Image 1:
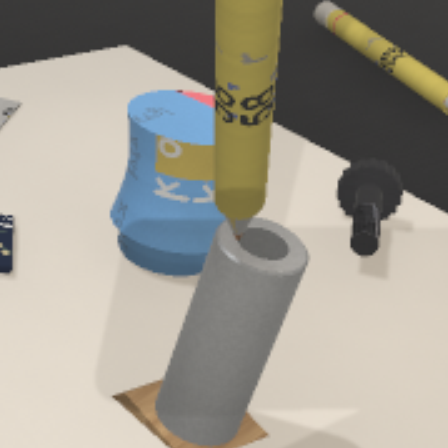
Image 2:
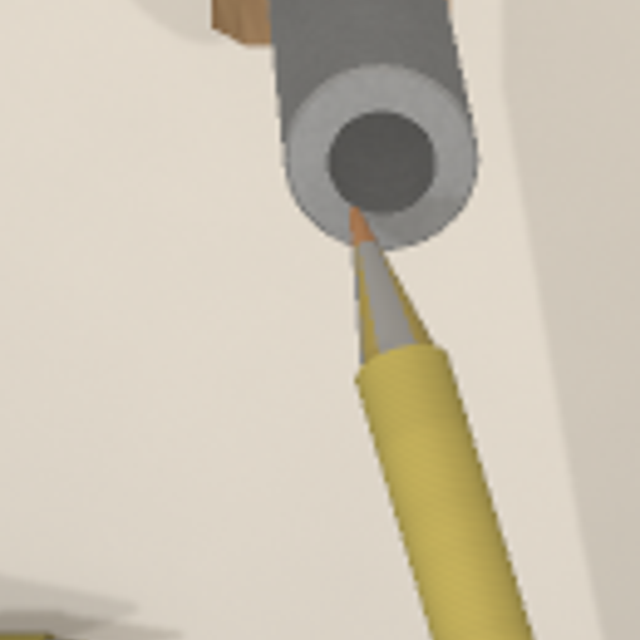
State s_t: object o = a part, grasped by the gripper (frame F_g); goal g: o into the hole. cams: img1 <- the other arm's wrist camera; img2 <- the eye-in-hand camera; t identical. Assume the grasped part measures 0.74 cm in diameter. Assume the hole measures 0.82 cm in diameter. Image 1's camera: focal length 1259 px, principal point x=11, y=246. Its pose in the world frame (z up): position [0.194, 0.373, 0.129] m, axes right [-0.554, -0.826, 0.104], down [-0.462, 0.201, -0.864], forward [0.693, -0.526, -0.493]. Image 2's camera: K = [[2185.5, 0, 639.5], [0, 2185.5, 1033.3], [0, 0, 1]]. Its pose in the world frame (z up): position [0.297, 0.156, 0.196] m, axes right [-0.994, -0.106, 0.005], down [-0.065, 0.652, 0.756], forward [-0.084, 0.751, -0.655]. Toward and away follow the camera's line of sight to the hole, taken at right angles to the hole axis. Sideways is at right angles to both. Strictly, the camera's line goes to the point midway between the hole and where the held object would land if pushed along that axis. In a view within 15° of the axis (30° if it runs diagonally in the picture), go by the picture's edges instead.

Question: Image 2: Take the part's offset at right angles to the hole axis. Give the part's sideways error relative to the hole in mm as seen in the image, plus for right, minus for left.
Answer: -3 mm

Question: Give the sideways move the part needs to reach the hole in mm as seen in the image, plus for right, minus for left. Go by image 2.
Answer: +3 mm

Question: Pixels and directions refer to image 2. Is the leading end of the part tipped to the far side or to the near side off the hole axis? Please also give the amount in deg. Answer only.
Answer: near side, 32°

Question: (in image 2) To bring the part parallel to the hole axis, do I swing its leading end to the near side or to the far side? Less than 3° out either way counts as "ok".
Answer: far side

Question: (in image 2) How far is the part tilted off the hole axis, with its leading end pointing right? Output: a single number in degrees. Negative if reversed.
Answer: -8

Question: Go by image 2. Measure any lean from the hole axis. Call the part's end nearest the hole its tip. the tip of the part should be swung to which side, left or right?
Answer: right

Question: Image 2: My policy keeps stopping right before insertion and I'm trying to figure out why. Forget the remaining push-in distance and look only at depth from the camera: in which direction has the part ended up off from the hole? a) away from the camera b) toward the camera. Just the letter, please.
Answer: a

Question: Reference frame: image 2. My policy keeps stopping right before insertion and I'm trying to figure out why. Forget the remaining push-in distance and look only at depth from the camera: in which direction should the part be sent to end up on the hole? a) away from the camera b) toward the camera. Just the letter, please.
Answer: b

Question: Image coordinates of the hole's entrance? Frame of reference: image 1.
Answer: x=263, y=243

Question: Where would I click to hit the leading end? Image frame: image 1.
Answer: x=237, y=238

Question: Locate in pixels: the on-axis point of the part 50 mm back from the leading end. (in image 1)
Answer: x=246, y=50

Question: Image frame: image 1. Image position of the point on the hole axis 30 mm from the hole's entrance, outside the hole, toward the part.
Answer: x=328, y=74

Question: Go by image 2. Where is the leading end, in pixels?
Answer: x=354, y=209

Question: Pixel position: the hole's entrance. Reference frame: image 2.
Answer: x=382, y=163

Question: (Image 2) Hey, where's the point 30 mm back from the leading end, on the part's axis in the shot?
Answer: x=462, y=571

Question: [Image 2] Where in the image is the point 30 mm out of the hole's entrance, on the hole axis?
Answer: x=418, y=389

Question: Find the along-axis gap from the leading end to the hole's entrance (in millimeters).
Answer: 0 mm

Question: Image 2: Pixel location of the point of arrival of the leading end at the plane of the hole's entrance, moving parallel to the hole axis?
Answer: x=353, y=207

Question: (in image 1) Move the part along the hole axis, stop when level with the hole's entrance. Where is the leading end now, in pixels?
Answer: x=237, y=239

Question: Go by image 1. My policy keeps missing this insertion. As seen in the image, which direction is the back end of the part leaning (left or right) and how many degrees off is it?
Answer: Left, 7 degrees

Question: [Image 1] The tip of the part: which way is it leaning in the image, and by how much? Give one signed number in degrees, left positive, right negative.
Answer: -7°
